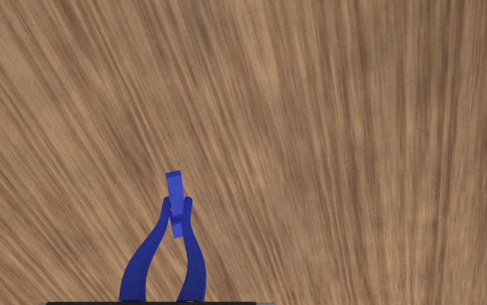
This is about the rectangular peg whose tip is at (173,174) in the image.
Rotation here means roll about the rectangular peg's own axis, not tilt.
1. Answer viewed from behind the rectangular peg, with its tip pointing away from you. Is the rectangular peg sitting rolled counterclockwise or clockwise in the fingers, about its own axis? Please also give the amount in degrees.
clockwise, 19°
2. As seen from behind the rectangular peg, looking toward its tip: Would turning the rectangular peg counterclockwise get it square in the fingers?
yes
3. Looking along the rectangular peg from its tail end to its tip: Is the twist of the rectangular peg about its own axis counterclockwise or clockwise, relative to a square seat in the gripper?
clockwise
